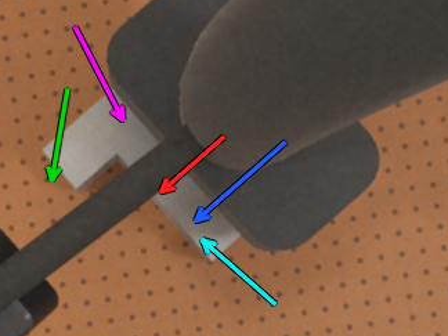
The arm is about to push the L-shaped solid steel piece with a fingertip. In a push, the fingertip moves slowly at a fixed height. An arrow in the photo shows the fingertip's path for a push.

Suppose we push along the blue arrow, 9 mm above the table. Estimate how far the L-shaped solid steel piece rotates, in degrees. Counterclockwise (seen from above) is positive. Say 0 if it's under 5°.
-26
